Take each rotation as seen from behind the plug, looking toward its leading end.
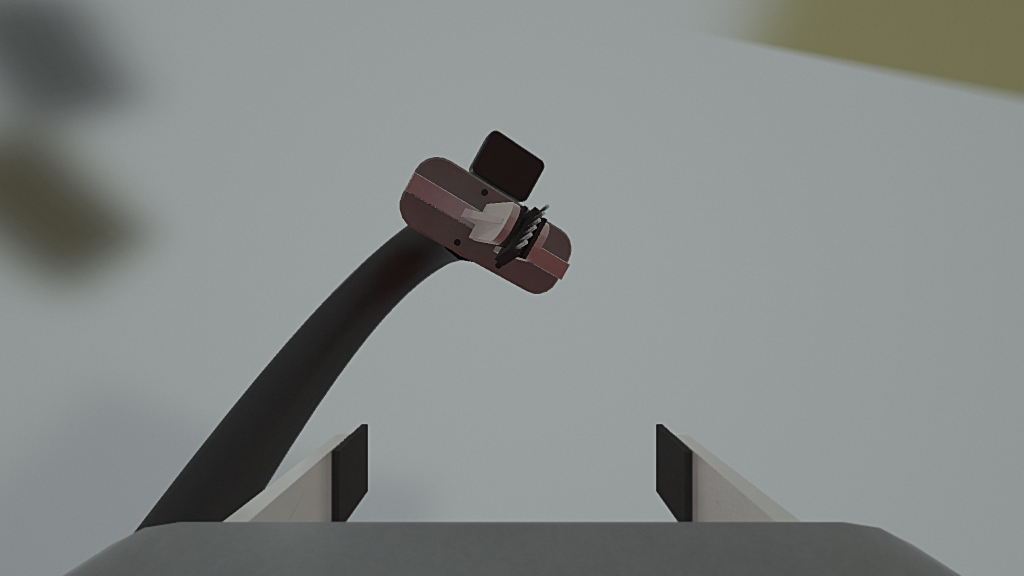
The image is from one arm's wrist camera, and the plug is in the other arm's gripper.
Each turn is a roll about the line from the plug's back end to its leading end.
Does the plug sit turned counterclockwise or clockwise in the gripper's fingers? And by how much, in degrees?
9.4° counterclockwise
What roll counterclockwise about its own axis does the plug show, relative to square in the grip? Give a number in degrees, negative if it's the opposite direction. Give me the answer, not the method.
9.4
